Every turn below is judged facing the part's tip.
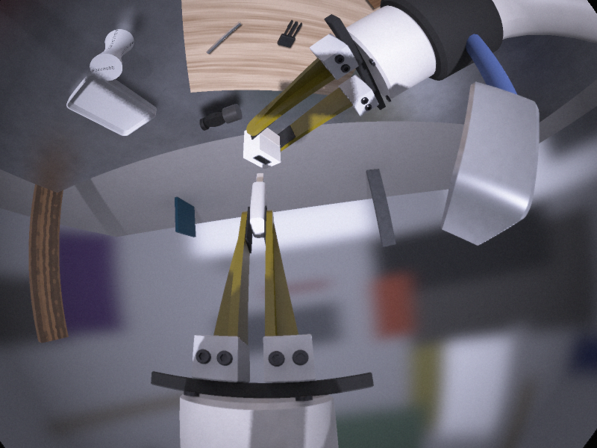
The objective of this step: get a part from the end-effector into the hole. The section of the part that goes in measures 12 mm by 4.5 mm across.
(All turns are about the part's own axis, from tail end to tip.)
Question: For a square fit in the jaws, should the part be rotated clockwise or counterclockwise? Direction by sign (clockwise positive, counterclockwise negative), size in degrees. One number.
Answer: 1
